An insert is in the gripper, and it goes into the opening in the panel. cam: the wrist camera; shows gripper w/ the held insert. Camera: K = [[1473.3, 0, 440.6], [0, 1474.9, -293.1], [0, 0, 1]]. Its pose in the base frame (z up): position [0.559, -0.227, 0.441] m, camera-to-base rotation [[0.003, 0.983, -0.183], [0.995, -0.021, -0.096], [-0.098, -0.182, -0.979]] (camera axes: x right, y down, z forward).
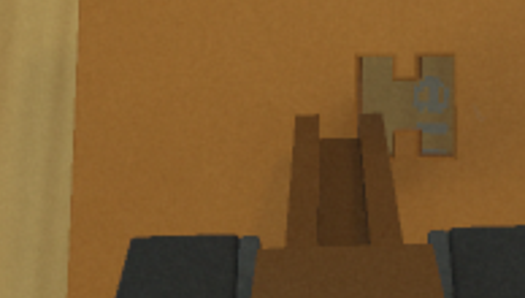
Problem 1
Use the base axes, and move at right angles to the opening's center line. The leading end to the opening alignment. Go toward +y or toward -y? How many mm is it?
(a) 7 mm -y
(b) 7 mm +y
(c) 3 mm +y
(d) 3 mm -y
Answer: b
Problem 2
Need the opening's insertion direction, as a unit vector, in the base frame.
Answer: [0.00, 0.00, -1.00]
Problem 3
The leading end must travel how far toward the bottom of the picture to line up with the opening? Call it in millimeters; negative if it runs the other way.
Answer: -5
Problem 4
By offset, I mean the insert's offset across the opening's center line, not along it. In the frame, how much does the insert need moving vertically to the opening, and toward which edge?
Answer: 5 mm, toward the top edge
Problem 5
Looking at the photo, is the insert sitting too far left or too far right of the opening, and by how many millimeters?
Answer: Too far left, 7 mm
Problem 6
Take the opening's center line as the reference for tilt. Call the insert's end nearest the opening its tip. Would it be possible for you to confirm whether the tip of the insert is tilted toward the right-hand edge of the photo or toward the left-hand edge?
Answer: It is tilted toward the left-hand edge.
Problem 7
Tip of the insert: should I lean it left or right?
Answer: Right.
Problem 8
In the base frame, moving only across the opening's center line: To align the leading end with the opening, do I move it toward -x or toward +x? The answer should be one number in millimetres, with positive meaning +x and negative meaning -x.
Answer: -5
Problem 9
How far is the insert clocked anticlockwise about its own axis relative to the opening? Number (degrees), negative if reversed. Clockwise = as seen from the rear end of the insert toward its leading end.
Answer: 0
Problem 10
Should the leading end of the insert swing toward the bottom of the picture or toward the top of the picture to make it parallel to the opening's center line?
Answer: down
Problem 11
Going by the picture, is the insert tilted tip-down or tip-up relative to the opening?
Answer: tip-up
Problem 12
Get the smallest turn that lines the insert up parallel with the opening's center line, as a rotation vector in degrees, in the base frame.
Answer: [10, -9, 0]
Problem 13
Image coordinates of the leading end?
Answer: (339,157)
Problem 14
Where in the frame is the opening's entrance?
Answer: (405,106)
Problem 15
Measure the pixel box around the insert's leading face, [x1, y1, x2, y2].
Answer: [295, 112, 382, 201]
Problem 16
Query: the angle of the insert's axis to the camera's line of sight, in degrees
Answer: 15
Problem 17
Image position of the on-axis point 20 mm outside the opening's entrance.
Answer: (379,123)
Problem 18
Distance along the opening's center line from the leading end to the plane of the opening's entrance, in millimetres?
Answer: Unclear when looking along the axis: probably 0 to 9 mm. A look from the side would help.
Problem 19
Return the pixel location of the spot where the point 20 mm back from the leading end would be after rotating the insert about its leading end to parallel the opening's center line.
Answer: (303,182)
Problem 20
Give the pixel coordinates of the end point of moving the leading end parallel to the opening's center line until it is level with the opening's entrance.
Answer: (343,153)
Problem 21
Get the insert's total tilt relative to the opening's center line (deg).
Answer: 13
